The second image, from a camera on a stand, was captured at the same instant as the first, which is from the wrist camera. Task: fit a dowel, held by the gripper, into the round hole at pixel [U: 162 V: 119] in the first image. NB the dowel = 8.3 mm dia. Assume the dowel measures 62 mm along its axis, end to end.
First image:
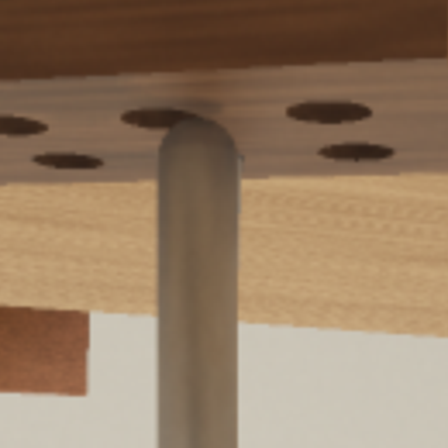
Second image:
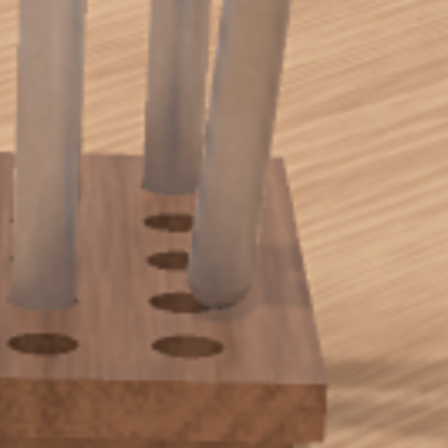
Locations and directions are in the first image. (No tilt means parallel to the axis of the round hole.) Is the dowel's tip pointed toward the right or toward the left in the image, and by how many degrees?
Toward the left, 2°

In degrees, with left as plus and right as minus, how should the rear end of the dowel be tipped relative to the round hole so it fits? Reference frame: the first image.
+2°

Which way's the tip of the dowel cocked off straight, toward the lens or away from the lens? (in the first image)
Away

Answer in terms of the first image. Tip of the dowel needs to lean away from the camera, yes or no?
No

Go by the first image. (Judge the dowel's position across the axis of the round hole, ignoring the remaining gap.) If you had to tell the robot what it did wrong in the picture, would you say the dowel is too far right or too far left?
I'd say it's too far right.

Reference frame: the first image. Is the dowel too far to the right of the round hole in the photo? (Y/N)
Y

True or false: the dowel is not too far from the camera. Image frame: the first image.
True

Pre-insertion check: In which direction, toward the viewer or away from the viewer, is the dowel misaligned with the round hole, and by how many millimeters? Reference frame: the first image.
Toward the viewer, 5.2 mm
